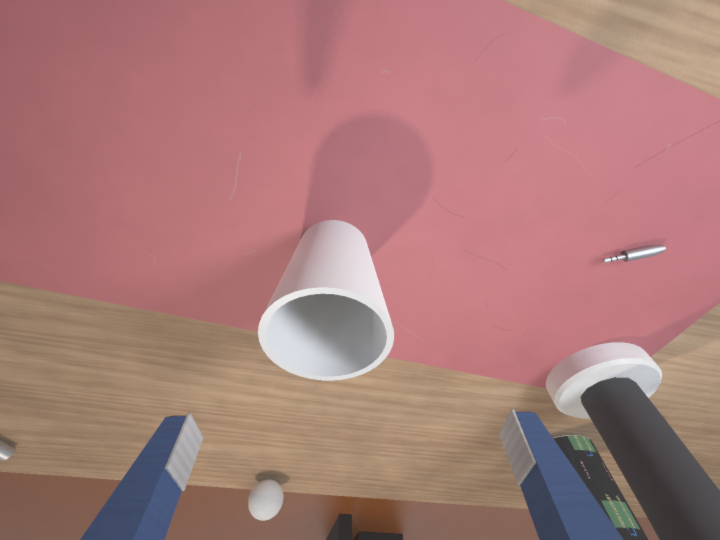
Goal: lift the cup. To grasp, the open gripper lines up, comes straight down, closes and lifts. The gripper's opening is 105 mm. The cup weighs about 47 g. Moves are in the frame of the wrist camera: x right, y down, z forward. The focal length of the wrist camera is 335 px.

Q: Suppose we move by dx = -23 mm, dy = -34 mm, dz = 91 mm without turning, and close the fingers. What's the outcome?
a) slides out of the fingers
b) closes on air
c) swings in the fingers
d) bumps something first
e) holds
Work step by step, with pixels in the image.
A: Open fingertips: (231, 301) and (403, 300)
Their height above the table: 37 mm
Way in: clear.
The fingers overlap it by 43 mm from their tips.
Width at the pads: 62 mm
Once gripped, the pads press on it head-on.
Weight: about 47 g
Center of mass: (331, 285), 14 mm horizontally from the middle of where it's gripped
The pads can hold that.
Answer: e

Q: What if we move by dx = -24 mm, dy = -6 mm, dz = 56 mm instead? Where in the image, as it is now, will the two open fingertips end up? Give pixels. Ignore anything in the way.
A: (203, 362) and (410, 360)

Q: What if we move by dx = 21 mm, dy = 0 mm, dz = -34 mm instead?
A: (217, 492) and (651, 484)

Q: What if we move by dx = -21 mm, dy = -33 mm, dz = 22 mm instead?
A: (171, 318) and (429, 316)

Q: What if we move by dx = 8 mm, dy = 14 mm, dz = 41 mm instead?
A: (258, 415) and (484, 412)
